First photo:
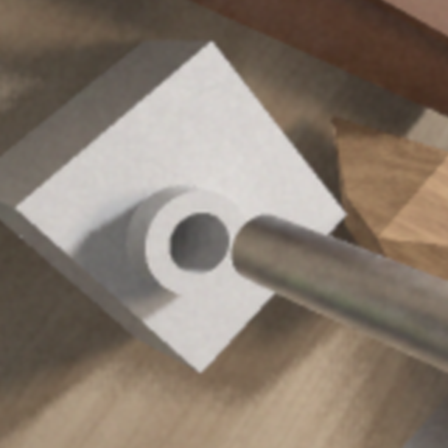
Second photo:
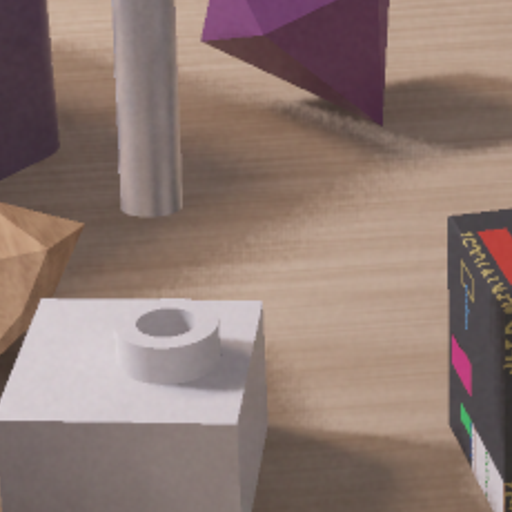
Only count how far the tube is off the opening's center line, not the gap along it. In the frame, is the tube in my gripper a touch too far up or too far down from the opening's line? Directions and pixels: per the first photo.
up

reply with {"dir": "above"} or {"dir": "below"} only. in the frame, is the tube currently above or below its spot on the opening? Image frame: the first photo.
{"dir": "above"}

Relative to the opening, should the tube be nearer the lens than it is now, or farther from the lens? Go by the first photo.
Farther

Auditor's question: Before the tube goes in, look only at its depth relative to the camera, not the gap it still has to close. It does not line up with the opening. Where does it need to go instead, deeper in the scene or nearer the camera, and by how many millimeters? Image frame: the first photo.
Deeper in the scene, 4.9 mm

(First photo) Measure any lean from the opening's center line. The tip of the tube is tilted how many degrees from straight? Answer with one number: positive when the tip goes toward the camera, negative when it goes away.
+7°

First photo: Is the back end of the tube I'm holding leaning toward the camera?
No.

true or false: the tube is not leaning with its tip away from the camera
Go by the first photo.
true

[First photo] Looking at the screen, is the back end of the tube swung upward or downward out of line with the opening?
downward
